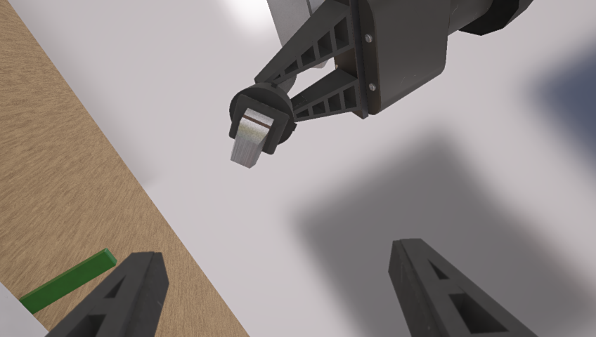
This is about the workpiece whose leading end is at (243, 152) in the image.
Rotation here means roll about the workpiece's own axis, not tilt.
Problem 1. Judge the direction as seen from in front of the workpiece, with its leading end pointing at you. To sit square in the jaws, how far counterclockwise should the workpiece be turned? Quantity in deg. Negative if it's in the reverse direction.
+30
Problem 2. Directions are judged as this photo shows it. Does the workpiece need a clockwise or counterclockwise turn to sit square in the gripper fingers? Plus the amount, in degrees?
30° counterclockwise
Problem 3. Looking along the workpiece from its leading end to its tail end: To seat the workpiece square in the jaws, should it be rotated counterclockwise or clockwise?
Counterclockwise
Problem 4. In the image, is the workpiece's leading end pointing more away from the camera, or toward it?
Toward
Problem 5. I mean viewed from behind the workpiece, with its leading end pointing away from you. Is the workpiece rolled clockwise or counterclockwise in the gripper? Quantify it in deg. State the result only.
30° counterclockwise
